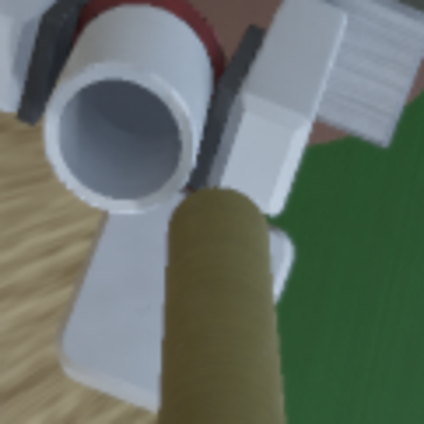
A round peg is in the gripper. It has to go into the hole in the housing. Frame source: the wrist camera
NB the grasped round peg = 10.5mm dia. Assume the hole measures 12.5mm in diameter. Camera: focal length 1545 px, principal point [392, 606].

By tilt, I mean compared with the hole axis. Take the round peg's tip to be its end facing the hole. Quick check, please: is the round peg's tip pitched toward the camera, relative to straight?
No

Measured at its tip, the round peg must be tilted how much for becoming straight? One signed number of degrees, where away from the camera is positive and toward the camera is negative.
-1.9°

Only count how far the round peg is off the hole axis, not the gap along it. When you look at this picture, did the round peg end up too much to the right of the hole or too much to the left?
right

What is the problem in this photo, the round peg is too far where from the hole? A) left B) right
B

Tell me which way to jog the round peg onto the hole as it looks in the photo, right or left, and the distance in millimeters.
Left, 11.9 millimeters

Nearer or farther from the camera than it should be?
farther

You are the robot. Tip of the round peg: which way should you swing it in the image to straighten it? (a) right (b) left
a

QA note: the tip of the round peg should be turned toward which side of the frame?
Right

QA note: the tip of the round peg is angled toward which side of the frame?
Left
